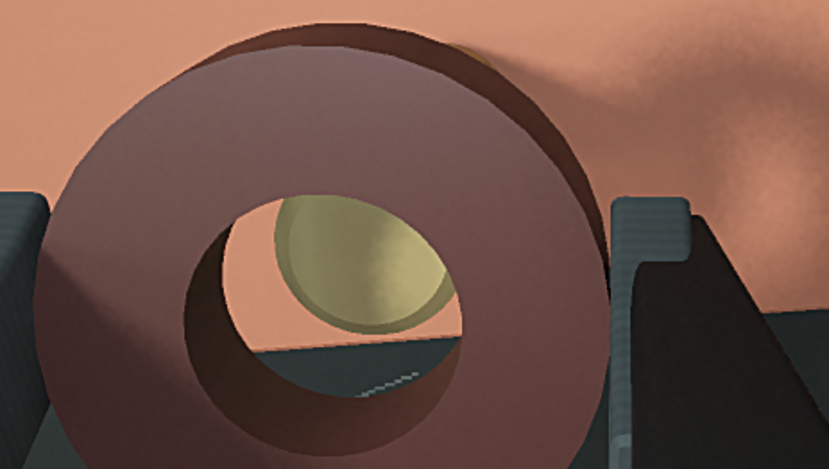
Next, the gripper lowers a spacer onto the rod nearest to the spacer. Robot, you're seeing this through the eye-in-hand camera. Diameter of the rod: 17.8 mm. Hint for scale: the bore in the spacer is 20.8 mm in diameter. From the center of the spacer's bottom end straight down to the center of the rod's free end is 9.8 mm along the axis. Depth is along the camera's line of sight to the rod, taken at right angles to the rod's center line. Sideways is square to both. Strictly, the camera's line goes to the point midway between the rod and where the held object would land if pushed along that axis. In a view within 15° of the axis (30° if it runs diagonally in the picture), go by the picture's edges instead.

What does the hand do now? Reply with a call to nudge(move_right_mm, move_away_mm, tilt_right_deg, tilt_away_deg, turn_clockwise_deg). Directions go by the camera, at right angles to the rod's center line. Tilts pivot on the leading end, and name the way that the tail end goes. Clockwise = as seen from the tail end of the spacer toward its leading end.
nudge(0.3, 0.8, 0, 0, 0)
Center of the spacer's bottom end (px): [349, 279]
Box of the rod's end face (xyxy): [288, 172, 448, 324]
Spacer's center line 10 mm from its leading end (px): [323, 326]
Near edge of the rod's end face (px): [404, 181]
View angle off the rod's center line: 22 deg
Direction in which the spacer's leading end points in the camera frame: [-0.01, -0.18, 0.98]
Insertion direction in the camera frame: [-0.01, -0.18, 0.98]
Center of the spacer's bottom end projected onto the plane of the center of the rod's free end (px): [369, 240]
